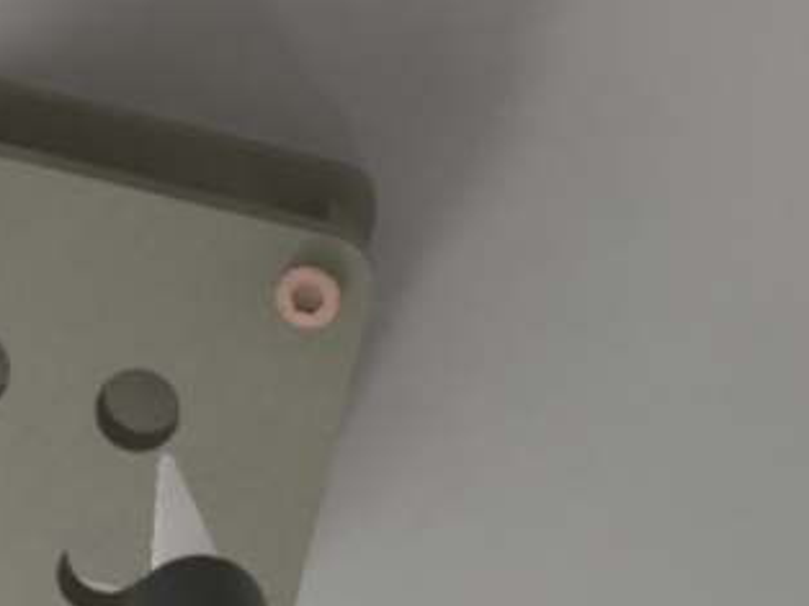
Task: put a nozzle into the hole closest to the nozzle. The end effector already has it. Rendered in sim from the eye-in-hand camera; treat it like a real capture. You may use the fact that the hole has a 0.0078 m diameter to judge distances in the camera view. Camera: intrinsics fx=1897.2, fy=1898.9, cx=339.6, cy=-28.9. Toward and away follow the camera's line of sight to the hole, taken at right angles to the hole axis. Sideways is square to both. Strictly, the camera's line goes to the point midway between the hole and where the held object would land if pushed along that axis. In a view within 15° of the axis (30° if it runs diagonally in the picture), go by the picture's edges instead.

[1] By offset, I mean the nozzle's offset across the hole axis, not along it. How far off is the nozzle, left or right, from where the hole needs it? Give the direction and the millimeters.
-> 4 mm right

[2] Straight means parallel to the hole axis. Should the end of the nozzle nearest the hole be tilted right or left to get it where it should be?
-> right

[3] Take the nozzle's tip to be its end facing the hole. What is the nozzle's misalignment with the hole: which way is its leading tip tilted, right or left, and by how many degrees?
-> Left, 9.9 degrees
